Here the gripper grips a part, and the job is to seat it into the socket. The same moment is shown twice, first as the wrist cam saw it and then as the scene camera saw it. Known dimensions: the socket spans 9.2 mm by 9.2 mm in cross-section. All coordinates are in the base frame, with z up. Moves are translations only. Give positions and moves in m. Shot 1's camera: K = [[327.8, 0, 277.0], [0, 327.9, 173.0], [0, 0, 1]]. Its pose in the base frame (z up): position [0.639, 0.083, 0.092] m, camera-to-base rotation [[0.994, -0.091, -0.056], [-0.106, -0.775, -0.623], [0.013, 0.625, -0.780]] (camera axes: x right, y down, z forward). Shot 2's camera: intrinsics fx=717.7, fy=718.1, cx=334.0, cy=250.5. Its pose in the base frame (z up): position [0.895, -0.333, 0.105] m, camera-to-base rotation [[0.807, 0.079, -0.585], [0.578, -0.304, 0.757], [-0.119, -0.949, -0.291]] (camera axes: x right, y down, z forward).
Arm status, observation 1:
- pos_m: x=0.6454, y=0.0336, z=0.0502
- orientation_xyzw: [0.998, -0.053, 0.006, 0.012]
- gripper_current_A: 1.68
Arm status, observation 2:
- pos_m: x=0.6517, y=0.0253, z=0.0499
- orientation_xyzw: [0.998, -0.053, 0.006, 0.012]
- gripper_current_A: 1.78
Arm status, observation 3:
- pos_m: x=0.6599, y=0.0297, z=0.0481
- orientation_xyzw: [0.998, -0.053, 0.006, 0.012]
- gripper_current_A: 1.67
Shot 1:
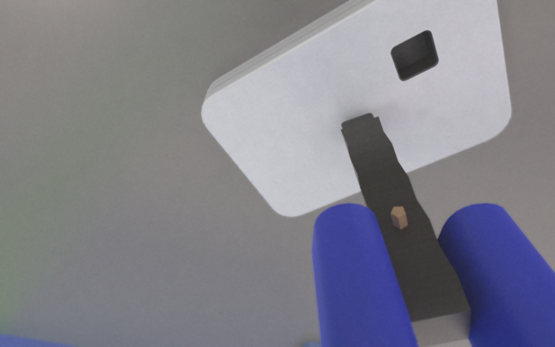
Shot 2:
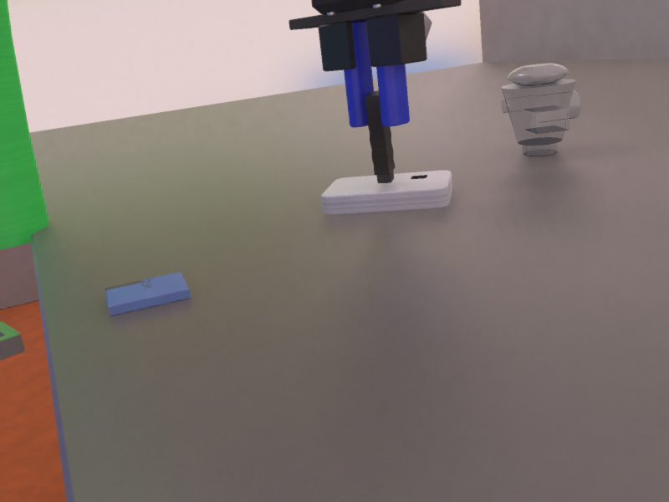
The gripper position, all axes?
x=0.6599, y=0.0297, z=0.0481
